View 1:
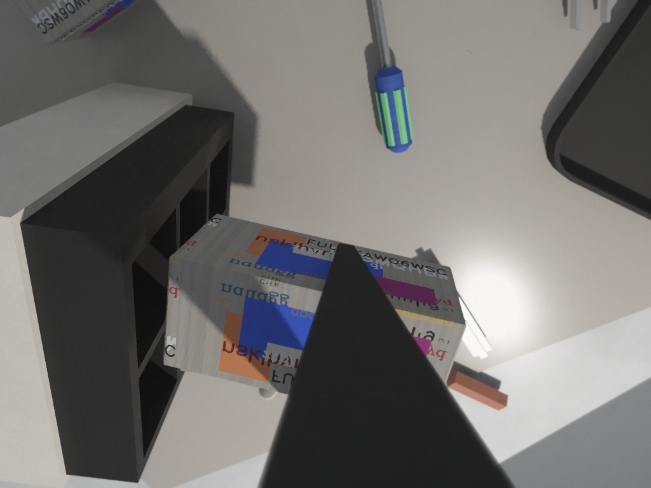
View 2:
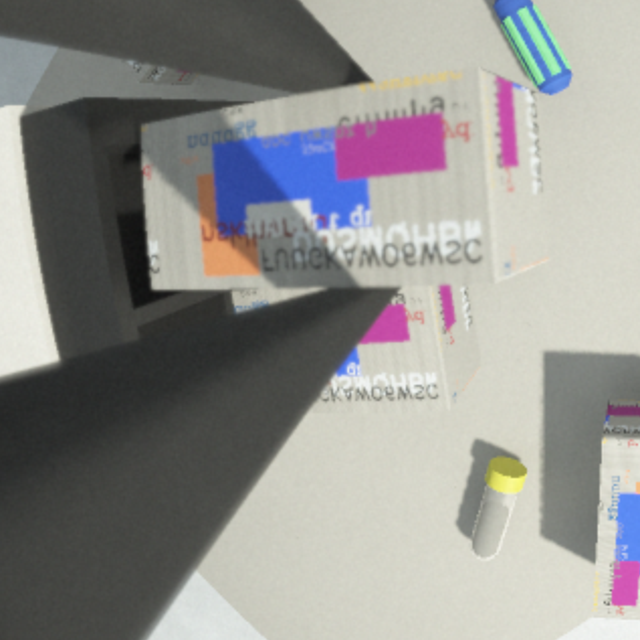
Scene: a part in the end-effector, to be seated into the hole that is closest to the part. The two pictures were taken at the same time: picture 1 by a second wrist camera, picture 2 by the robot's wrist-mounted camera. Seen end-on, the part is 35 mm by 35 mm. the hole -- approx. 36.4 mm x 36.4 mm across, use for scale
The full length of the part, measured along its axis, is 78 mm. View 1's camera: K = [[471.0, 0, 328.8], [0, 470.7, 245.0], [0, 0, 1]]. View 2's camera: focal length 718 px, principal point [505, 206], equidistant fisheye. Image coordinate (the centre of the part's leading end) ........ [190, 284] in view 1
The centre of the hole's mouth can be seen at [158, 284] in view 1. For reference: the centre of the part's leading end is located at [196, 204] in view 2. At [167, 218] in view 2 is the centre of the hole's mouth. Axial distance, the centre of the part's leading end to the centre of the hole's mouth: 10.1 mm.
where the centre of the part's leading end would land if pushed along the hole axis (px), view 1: [157, 279]
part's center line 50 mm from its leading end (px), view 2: [383, 187]
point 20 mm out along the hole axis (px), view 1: [222, 293]

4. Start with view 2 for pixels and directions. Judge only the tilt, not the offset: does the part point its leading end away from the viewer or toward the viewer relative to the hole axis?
away

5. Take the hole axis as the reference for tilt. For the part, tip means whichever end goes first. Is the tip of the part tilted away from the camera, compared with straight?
Yes
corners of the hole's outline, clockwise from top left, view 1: [176, 207], [176, 298], [138, 369], [131, 264]

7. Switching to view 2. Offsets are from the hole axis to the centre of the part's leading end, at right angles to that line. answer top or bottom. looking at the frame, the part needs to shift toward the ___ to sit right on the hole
bottom
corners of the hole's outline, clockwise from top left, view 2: [106, 145], [199, 140], [220, 277], [133, 310]

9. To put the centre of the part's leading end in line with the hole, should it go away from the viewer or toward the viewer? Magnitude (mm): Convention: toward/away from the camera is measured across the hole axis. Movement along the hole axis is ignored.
away, 0.7 mm
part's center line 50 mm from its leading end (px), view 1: [349, 321]

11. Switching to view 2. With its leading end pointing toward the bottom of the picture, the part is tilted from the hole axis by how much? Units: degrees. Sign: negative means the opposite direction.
-2.1

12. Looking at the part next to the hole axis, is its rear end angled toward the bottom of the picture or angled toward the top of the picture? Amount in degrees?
down, 2.1°

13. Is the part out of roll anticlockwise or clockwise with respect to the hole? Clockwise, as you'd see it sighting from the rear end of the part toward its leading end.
clockwise

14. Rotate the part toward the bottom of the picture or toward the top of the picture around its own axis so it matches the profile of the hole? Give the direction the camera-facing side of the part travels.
down
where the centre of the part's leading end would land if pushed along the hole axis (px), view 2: [164, 209]
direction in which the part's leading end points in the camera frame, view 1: [-0.97, -0.22, 0.04]

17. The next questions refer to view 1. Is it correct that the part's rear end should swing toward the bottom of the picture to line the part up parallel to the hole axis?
no

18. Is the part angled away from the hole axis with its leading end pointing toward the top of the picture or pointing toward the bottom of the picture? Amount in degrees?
up, 5.2°
